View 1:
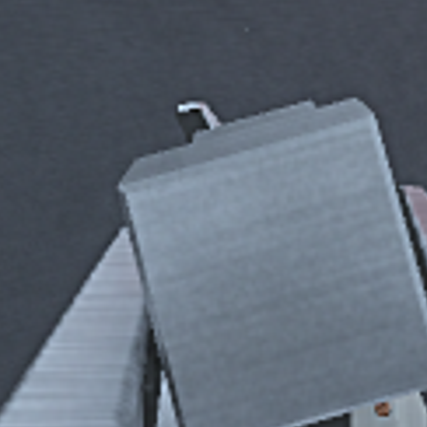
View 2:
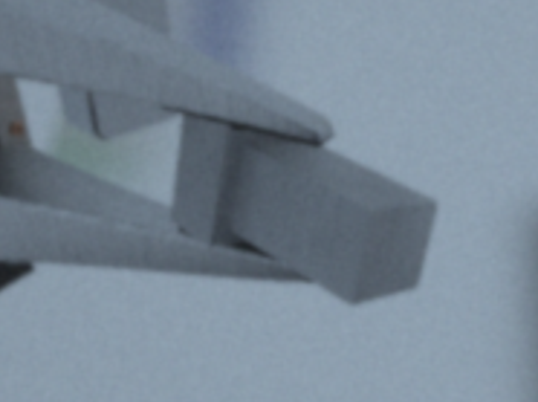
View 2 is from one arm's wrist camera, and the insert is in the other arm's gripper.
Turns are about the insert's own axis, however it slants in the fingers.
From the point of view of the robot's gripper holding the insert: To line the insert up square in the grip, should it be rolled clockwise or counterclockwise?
clockwise
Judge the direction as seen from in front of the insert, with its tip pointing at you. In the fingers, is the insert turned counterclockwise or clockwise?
clockwise
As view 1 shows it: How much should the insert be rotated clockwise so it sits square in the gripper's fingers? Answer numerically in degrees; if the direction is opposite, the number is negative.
+15
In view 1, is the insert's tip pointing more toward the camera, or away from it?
away
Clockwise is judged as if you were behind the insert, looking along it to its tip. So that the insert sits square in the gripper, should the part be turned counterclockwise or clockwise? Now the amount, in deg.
clockwise, 15°
